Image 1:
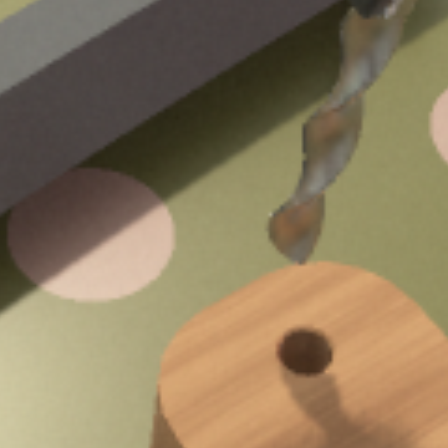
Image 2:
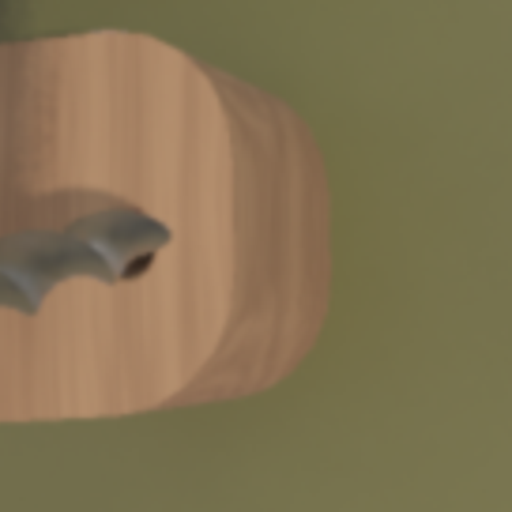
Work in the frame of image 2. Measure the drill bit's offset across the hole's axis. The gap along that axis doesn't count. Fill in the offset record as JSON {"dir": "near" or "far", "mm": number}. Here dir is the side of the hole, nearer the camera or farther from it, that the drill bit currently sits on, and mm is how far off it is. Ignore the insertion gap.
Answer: {"dir": "near", "mm": 5.9}

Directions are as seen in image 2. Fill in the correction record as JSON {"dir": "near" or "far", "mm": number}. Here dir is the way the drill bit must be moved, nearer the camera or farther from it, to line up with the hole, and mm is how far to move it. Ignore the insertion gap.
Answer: {"dir": "far", "mm": 5.9}

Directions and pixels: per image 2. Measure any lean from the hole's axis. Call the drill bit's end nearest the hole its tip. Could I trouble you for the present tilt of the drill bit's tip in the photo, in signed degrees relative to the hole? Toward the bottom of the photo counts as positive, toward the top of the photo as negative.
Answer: -9°

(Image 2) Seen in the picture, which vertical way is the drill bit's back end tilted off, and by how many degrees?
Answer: Down, 9°

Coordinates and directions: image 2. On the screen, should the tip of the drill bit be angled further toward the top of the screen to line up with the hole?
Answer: No
